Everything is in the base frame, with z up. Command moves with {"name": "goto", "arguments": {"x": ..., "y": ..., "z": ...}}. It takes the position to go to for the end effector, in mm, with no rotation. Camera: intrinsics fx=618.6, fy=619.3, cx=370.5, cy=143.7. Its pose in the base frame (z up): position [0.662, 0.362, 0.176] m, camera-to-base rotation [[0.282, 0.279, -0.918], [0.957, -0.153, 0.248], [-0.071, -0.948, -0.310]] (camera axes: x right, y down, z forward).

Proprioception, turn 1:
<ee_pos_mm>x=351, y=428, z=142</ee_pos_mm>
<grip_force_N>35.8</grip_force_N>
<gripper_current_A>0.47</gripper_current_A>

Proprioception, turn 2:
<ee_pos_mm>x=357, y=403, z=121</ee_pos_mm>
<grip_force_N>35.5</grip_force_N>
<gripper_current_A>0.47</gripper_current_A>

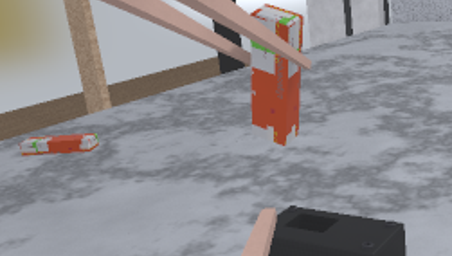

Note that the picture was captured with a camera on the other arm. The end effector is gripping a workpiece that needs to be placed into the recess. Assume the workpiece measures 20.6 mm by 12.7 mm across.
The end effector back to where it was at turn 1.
{"name": "goto", "arguments": {"x": 351, "y": 428, "z": 142}}
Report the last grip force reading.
35.5 N
